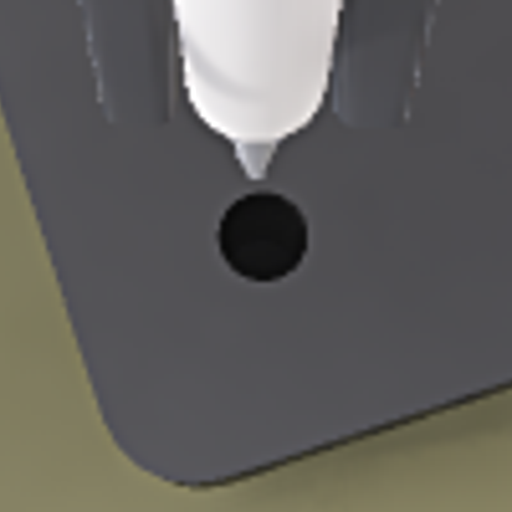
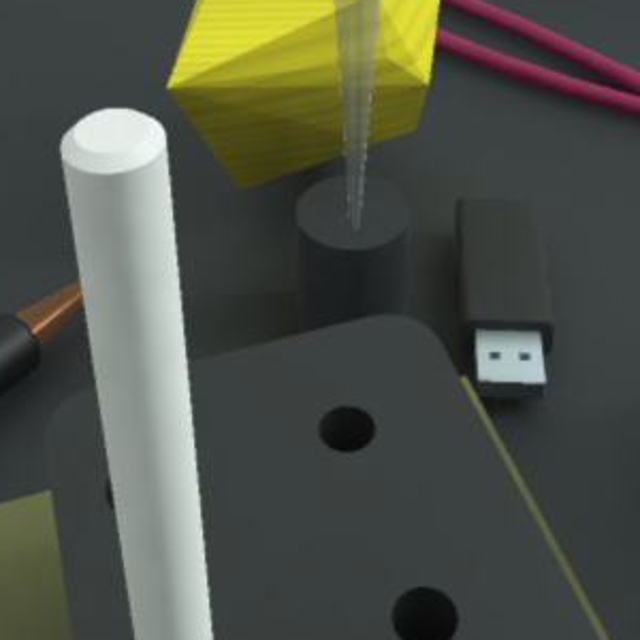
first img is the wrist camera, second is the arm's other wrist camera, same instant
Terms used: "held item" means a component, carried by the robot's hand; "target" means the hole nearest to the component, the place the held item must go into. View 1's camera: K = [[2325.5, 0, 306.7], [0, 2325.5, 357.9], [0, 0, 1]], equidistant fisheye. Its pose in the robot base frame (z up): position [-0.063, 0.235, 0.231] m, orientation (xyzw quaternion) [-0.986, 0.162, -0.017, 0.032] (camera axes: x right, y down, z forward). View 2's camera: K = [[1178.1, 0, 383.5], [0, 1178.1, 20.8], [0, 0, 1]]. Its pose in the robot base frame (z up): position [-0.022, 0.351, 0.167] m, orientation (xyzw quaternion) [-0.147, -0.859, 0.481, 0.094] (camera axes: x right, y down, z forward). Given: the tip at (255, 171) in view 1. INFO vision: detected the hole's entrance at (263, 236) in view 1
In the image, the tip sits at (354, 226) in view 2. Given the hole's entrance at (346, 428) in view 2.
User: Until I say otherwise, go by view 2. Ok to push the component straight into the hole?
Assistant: Yes. It's lined up and straight, so push it straight in.
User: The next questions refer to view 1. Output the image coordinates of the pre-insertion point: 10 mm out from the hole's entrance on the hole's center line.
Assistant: (264, 220)
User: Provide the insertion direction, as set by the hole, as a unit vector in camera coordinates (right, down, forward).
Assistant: [-0.02, 0.07, 1.00]
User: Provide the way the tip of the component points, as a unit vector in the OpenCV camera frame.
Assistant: [-0.02, 0.07, 1.00]
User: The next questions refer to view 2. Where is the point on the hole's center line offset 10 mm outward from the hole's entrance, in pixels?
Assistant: (347, 373)
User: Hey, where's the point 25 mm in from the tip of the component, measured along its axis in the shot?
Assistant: (356, 36)
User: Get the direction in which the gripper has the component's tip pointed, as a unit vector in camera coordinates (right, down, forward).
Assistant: [-0.02, 0.85, 0.52]
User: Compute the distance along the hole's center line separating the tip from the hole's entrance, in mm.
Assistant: 33.7 mm
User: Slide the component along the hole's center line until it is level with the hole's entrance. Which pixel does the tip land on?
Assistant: (352, 430)
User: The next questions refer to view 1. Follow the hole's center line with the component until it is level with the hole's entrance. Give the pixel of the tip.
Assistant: (254, 233)
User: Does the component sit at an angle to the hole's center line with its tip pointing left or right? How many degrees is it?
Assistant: 0.0 degrees
